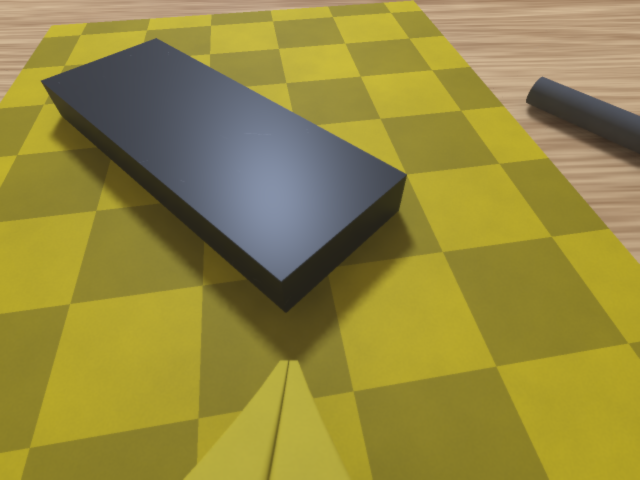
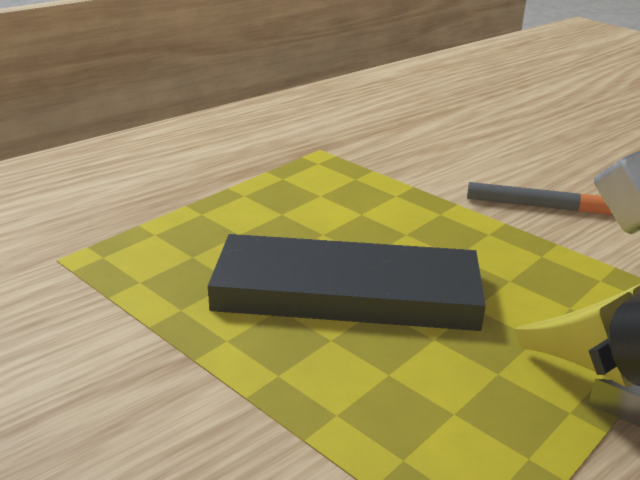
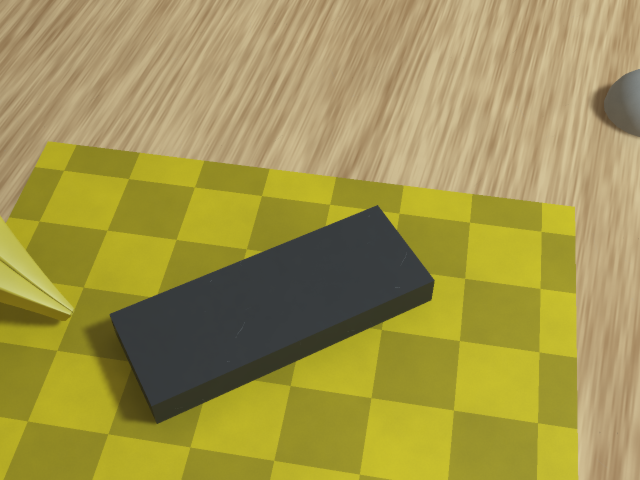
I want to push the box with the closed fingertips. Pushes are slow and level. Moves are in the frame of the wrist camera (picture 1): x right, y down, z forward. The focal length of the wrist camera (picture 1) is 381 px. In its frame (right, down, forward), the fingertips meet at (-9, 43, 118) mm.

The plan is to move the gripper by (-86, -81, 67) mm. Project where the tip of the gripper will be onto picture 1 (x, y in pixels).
(123, 159)

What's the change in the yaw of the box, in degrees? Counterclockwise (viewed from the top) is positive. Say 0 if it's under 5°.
0

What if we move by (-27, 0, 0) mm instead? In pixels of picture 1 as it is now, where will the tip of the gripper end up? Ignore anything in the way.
(201, 379)
